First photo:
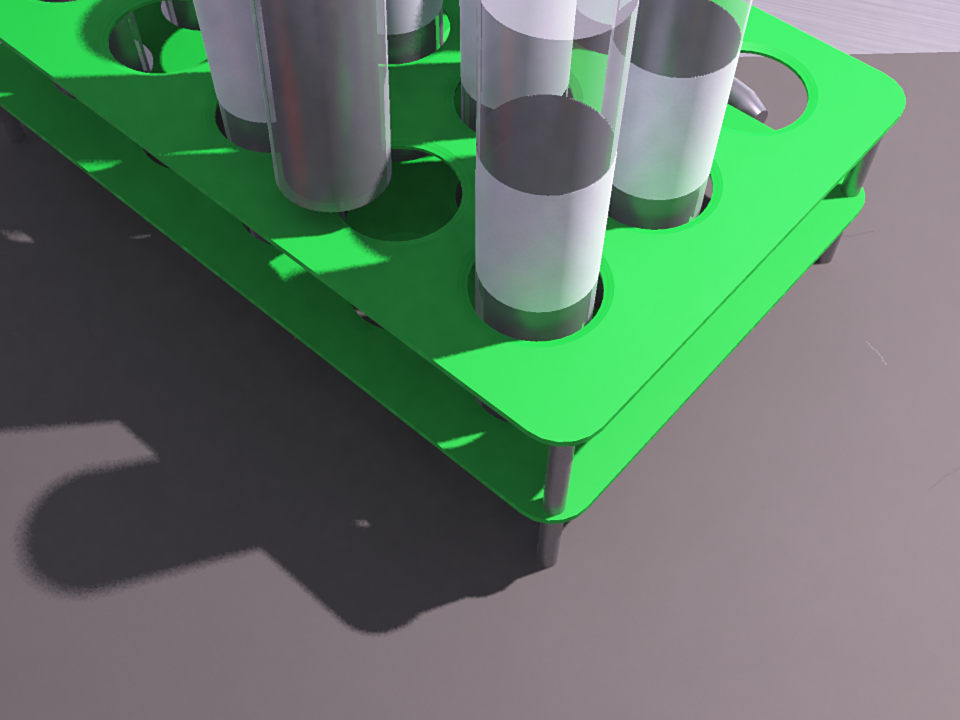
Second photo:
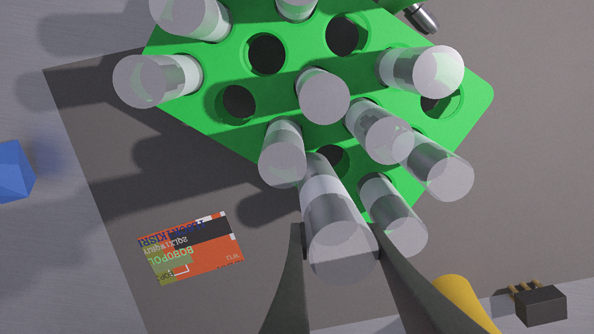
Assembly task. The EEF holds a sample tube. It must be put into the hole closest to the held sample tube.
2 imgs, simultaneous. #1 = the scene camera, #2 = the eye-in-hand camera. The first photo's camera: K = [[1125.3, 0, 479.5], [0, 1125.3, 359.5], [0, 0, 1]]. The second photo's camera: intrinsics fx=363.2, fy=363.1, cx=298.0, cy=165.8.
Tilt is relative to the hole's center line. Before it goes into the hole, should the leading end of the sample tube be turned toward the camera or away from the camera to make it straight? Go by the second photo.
toward
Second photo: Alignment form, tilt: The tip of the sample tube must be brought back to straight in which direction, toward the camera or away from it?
The tip must be brought back 4° toward the camera.
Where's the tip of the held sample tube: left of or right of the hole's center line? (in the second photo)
left
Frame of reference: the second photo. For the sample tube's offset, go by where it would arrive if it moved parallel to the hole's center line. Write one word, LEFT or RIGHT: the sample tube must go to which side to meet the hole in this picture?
RIGHT
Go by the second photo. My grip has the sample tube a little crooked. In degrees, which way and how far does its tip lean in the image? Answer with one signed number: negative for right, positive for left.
2°
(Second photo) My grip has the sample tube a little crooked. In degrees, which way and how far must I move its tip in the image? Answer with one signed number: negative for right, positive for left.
-2°
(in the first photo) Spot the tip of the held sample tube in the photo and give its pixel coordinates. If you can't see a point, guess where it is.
[333, 175]
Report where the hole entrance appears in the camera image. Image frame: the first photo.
[397, 189]
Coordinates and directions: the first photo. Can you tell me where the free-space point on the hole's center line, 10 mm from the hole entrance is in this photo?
[395, 156]
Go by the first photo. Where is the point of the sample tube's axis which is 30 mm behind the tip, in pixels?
[323, 58]
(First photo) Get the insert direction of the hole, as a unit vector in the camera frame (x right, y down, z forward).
[-0.01, 0.56, 0.83]
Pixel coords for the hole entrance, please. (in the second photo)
[330, 163]
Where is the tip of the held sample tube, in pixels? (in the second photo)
[312, 169]
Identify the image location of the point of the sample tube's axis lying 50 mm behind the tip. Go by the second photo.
[319, 189]
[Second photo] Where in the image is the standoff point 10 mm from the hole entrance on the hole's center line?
[332, 167]
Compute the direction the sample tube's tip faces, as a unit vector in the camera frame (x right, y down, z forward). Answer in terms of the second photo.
[-0.04, -0.22, 0.98]
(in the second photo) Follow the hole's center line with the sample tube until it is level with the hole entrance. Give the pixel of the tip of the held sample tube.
[312, 167]
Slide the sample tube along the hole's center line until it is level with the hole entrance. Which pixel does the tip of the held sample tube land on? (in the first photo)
[336, 190]
